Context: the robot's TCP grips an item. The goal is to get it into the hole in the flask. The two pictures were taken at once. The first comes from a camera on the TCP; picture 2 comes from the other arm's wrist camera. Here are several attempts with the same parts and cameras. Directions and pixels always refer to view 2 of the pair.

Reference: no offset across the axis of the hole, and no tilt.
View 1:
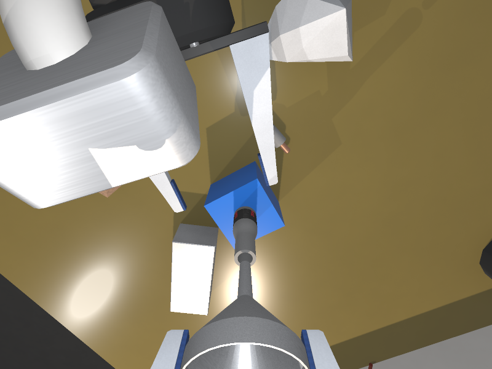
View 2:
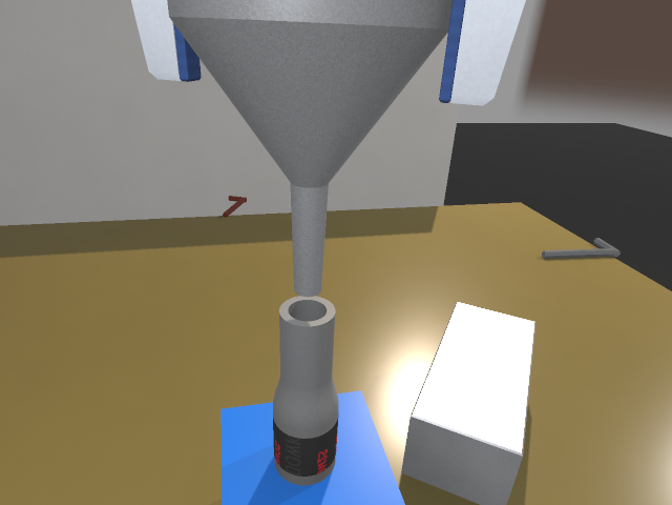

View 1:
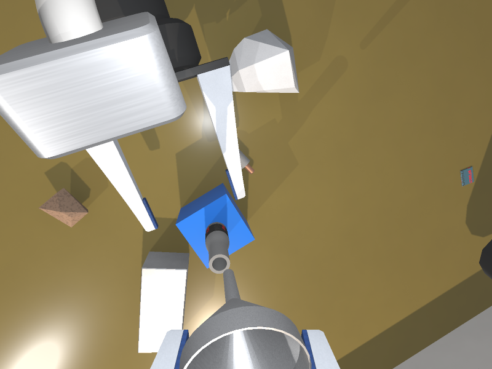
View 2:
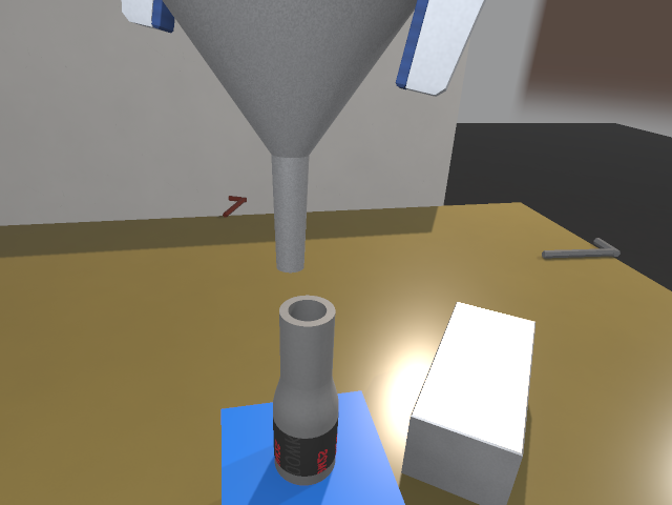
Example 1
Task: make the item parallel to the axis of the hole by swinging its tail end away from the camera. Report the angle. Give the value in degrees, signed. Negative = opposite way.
-4
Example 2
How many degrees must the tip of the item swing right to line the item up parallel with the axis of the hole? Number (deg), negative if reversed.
0
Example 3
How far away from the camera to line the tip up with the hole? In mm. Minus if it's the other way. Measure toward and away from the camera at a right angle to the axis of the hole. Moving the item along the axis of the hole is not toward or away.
-3
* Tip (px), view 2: (290, 266)
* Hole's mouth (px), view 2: (307, 310)
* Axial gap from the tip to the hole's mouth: 11 mm

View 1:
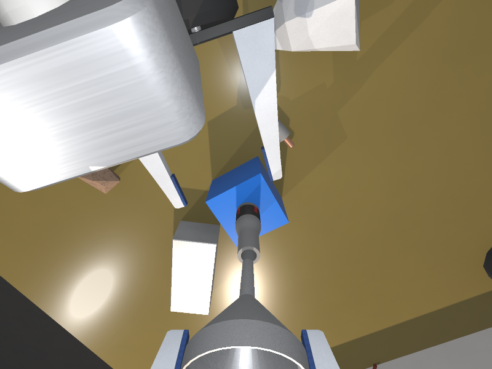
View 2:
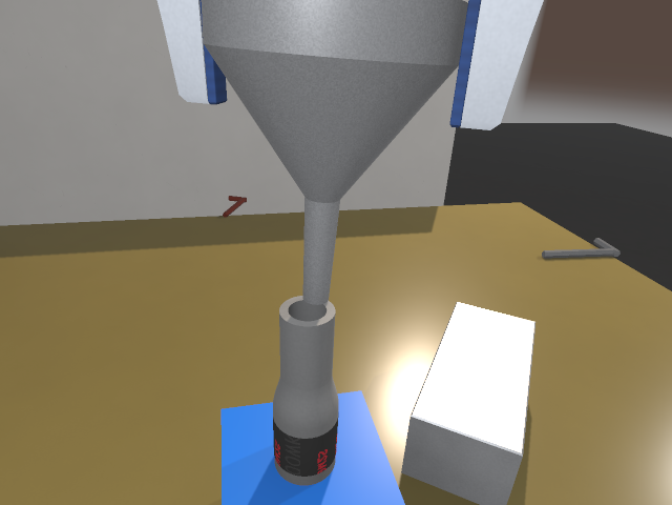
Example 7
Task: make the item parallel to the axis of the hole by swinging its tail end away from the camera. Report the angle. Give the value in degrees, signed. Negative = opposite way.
-1
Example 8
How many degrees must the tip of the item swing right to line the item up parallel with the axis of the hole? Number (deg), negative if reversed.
2
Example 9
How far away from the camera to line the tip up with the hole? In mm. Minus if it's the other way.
-4
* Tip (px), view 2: (315, 298)
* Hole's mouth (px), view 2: (307, 310)
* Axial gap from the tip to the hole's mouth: 1 mm

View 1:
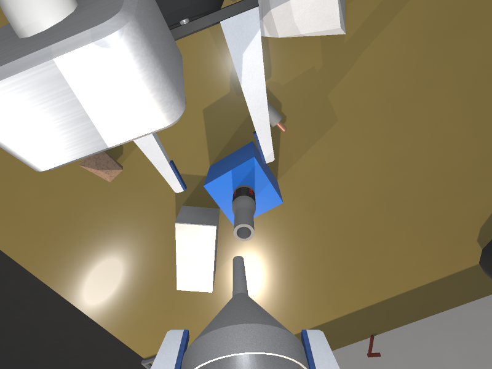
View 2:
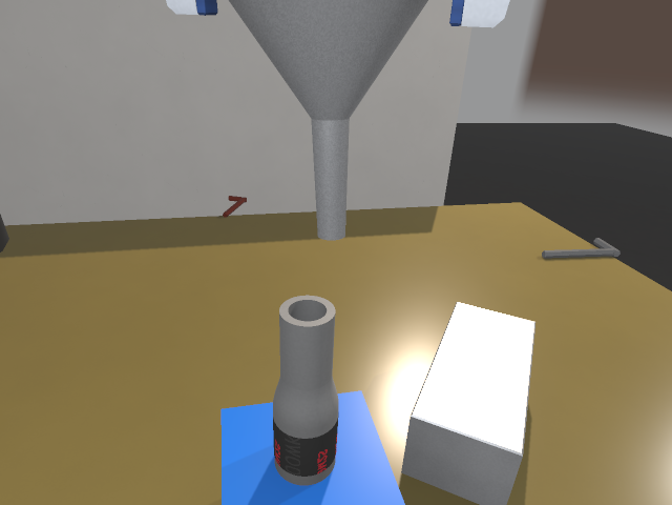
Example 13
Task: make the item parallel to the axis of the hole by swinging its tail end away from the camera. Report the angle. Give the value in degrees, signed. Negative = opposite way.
-4
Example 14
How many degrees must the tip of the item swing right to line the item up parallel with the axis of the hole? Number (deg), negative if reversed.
-3
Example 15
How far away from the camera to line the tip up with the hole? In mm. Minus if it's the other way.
-5
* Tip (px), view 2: (331, 235)
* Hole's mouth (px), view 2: (307, 310)
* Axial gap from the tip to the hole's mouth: 18 mm

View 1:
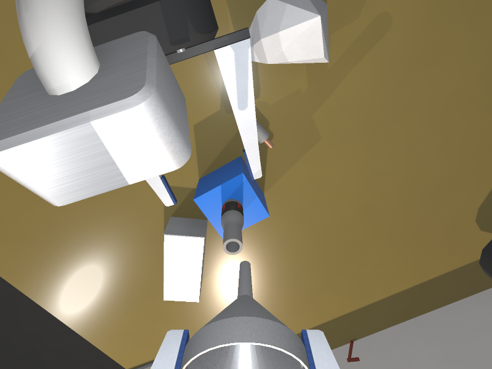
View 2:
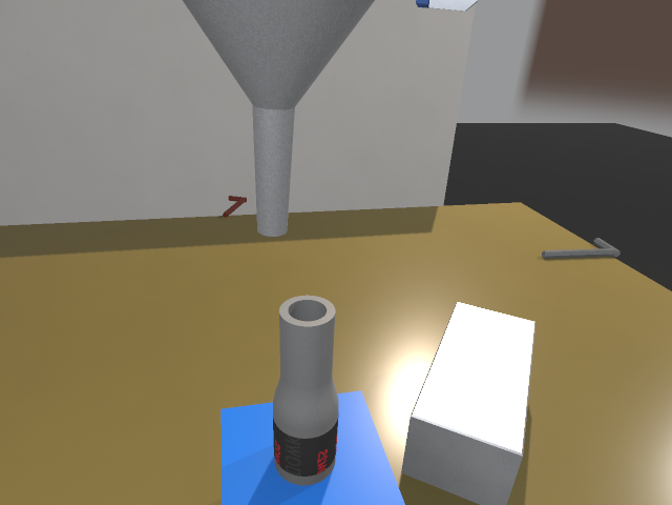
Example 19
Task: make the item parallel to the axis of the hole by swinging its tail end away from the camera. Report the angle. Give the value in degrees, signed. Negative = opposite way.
3
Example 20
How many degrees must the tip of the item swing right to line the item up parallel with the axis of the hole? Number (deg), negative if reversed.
2
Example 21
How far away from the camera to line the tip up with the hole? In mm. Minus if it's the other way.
0
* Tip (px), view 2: (272, 229)
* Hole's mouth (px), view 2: (307, 310)
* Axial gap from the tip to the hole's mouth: 22 mm

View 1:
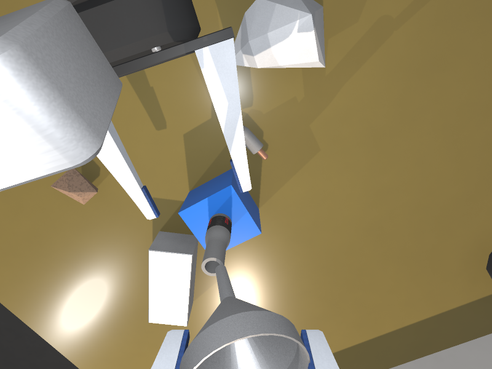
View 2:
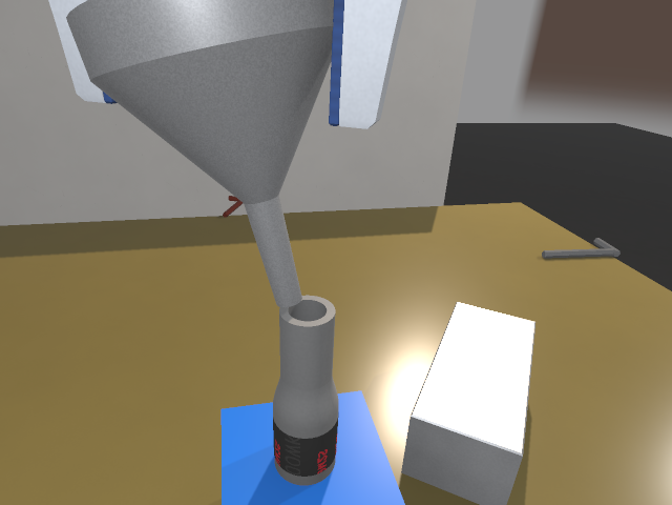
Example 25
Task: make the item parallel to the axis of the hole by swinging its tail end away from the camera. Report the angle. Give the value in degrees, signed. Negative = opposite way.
-5
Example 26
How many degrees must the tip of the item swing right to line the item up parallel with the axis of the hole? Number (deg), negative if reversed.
-13
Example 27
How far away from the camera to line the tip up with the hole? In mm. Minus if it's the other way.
-2
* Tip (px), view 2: (289, 300)
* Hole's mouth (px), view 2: (307, 310)
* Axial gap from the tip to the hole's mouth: 1 mm
